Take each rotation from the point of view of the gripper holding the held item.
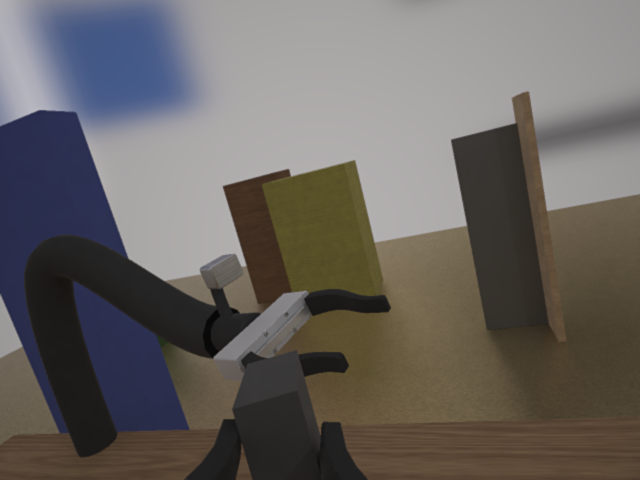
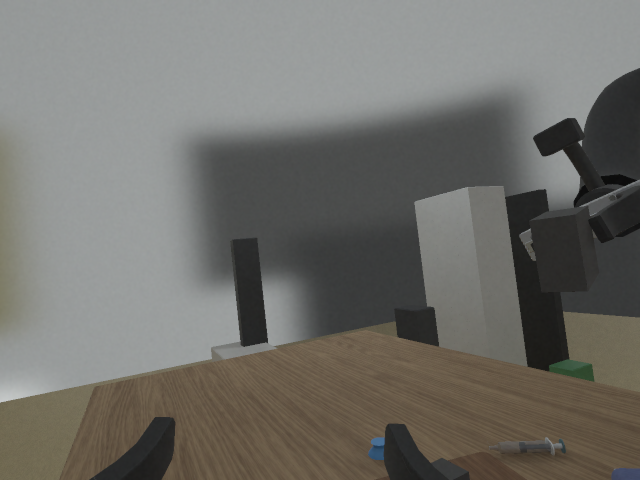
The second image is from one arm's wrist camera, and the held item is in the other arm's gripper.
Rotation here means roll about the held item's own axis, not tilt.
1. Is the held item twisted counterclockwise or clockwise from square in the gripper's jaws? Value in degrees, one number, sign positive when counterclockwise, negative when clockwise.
19
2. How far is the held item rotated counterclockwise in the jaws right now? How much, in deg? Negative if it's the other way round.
19
